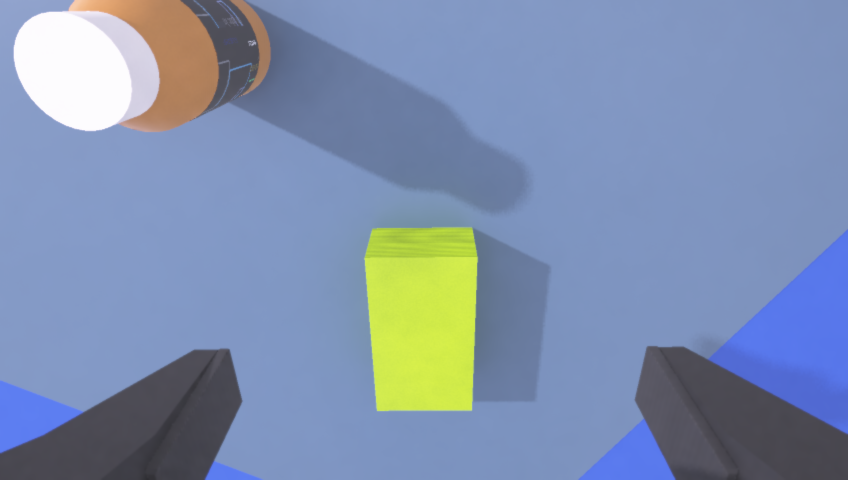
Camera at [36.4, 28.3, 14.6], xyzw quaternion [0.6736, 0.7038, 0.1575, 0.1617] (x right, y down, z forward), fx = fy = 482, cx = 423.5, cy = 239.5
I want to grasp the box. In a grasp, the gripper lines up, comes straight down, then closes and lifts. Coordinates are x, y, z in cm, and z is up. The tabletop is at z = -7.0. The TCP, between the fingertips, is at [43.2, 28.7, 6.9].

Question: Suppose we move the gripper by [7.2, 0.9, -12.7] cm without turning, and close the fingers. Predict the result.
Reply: It's held firmly, and lifts cleanly.

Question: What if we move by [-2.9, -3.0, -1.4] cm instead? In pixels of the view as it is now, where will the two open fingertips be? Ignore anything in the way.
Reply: [101, 215] and [500, 210]

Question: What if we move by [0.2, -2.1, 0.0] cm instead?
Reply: [139, 379] and [536, 377]

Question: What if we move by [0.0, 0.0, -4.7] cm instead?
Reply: [295, 264] and [577, 262]
